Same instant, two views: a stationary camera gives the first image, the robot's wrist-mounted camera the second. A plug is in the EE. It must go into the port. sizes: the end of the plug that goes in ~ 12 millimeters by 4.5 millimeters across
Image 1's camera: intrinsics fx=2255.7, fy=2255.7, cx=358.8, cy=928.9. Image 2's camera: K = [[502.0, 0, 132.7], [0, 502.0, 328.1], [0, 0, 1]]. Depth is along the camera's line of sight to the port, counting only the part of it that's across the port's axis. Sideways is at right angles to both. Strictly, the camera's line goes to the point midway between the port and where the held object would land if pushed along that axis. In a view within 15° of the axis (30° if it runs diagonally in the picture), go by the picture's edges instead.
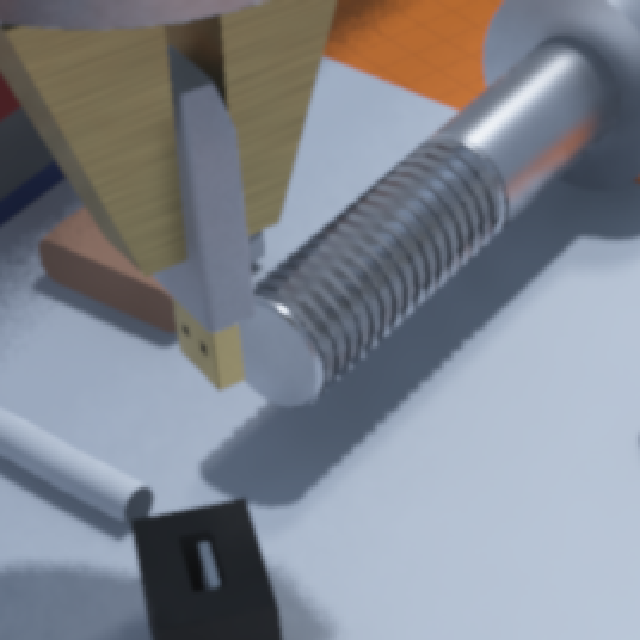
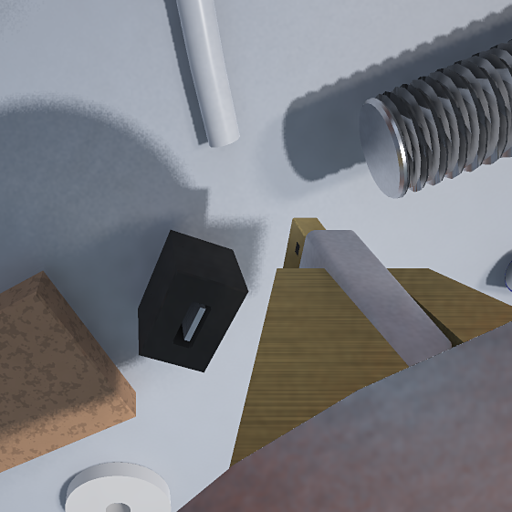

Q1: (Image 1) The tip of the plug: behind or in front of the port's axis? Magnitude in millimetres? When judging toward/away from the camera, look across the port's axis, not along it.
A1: 30 mm behind
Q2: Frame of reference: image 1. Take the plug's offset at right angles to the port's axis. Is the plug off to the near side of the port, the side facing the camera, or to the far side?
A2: far
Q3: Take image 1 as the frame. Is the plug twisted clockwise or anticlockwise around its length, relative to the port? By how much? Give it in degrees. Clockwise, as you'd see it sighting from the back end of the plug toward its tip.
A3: 18.9° anticlockwise
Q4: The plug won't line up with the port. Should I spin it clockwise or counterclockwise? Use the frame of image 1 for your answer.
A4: Spin it 18.9° clockwise.
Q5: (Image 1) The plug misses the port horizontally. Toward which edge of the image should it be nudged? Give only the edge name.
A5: left
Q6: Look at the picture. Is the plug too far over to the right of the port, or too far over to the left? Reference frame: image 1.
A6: right
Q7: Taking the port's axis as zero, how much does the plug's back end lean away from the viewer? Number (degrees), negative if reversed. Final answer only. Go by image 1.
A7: -0.2
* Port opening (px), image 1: x=202, y=561
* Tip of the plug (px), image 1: x=212, y=366
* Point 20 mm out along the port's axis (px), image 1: x=185, y=447
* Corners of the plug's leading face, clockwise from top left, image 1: x=179, y=351, x=206, y=340, x=246, y=381, x=219, y=392
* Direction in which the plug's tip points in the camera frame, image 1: [0.06, 0.64, 0.77]
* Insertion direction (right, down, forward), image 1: [0.06, 0.64, 0.77]
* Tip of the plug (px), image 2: x=298, y=247
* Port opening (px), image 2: x=191, y=325
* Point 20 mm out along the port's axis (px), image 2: x=201, y=383
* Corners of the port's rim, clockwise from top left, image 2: x=192, y=301, x=212, y=307, x=191, y=348, x=171, y=343
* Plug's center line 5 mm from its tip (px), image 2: x=306, y=260
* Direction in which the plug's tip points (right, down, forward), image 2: [-0.01, -0.58, 0.82]
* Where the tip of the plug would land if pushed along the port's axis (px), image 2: x=283, y=224
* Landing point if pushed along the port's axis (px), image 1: x=220, y=427
